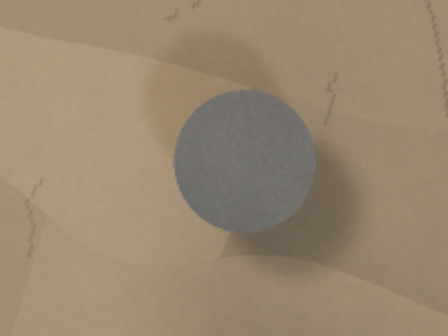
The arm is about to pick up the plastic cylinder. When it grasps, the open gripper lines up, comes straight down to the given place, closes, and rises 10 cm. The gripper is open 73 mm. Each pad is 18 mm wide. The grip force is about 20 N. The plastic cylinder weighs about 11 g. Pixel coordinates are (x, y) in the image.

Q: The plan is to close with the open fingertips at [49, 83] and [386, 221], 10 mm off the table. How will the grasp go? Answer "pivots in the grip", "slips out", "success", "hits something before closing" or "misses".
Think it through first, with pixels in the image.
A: Way in: clear.
The fingers overlap it by 11 mm from their tips.
Width at the pads: 26 mm
Once gripped, the pads press on it head-on.
Weight: about 11 g
Center of mass: [245, 160], 1 mm horizontally from the middle of where it's gripped
The pads can hold that.
Answer: success
